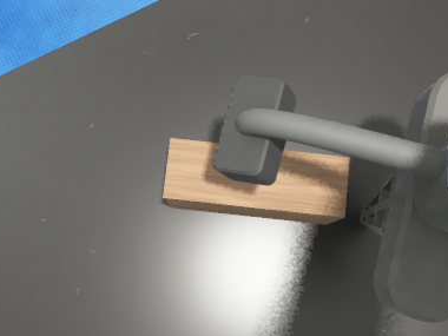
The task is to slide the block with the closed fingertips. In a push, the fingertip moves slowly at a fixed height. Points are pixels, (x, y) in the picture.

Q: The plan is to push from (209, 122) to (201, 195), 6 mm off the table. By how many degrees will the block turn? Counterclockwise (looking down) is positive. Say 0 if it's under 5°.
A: 34
